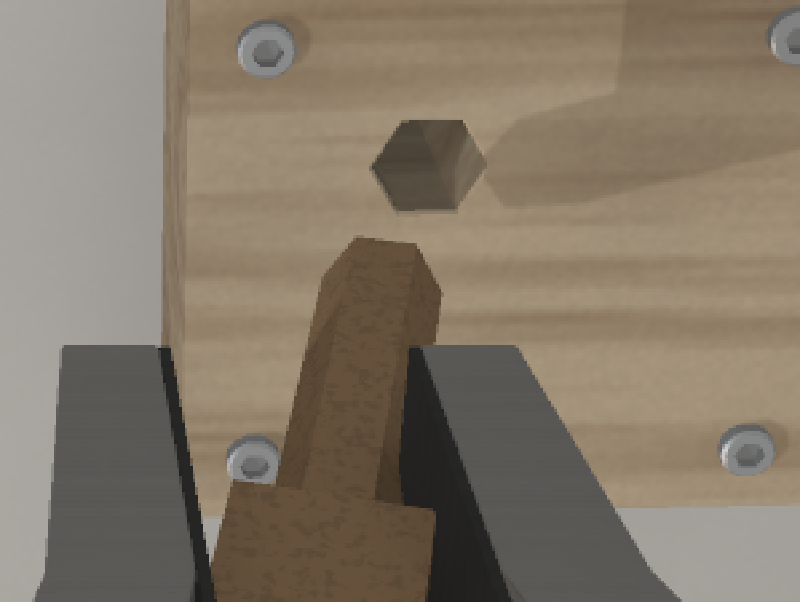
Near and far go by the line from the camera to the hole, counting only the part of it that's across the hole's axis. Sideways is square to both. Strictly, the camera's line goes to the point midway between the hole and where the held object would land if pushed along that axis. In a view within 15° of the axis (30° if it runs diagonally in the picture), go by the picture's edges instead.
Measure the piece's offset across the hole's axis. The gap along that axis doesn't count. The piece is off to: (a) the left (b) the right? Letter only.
a

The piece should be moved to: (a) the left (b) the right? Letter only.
b

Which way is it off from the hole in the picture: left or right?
Left

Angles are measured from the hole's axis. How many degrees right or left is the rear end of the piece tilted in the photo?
15° left.

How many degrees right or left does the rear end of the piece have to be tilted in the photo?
15° right.

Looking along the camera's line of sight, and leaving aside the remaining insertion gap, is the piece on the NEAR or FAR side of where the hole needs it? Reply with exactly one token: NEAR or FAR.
FAR
